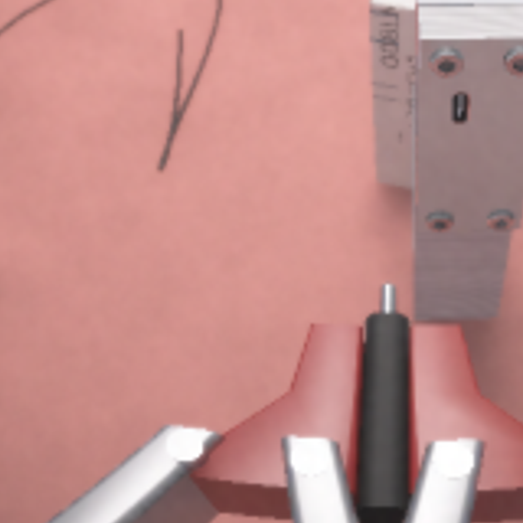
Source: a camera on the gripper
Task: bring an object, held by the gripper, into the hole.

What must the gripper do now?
Move the object 14 mm right and 7 mm to the far side. Then push it straight in.

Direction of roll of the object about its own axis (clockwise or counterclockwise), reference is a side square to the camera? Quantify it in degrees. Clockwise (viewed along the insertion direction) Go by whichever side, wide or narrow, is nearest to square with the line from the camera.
Hard to tell from this view: probably between 20 degrees clockwise and 8 degrees counterclockwise. I'd look again from closer, or from another side.
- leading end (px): (388, 296)
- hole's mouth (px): (460, 108)
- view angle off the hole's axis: 44 degrees
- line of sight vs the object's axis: 58 degrees
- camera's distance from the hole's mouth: 16.0 cm
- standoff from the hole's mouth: 51 mm
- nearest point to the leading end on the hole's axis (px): (476, 313)
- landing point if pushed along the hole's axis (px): (393, 87)
